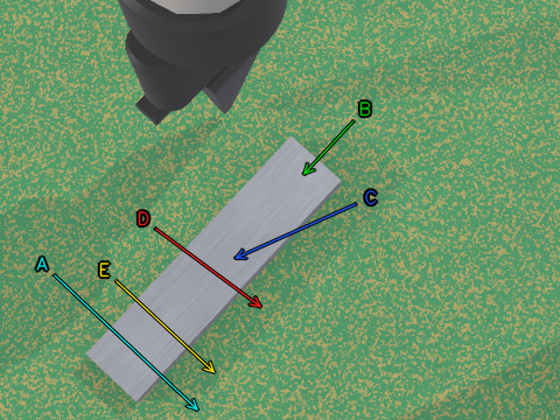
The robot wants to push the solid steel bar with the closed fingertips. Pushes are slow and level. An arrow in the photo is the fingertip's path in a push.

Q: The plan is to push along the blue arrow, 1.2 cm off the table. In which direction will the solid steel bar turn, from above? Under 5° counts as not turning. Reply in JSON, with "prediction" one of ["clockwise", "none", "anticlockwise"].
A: {"prediction": "anticlockwise"}
